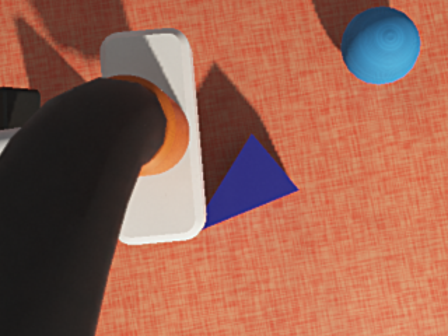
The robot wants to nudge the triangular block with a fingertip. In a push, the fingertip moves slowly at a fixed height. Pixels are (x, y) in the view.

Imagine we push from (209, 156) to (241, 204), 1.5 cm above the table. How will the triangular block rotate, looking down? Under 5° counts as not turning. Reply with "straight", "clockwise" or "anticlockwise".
anticlockwise
